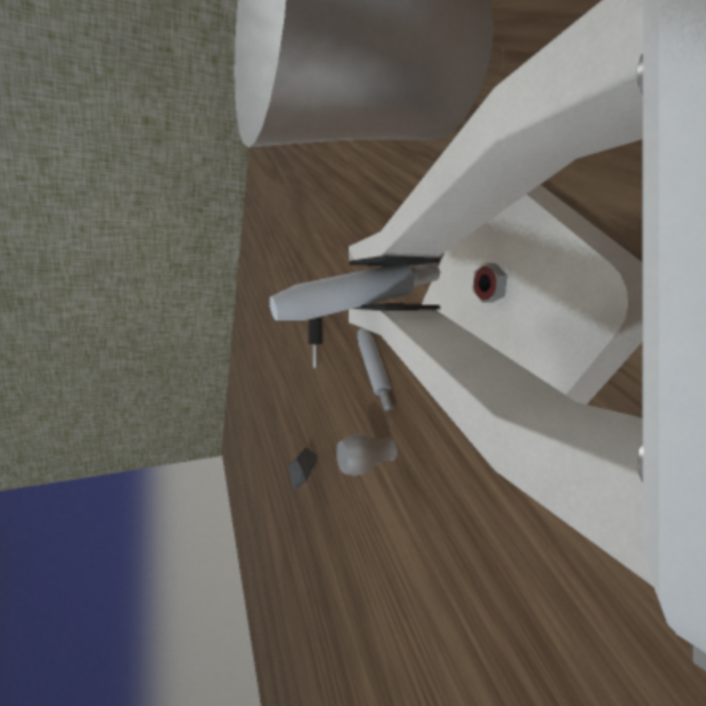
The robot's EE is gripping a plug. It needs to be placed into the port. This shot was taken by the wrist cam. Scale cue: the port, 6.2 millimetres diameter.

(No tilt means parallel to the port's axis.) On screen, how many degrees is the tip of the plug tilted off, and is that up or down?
11.9°, up

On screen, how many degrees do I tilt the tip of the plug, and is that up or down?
11.9°, down

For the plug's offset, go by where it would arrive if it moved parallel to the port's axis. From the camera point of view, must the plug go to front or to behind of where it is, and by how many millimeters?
To behind, 2.6 mm

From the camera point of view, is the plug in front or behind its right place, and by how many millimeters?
In front, 2.6 mm

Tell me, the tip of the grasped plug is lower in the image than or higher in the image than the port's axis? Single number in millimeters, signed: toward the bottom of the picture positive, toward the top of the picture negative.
-3.5
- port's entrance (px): (484, 283)
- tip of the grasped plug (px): (436, 271)
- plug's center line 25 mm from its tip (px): (362, 288)
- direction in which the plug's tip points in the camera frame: [0.88, -0.21, 0.43]
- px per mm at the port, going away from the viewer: 2.1
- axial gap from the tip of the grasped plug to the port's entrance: 20.8 mm
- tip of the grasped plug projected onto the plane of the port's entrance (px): (490, 272)
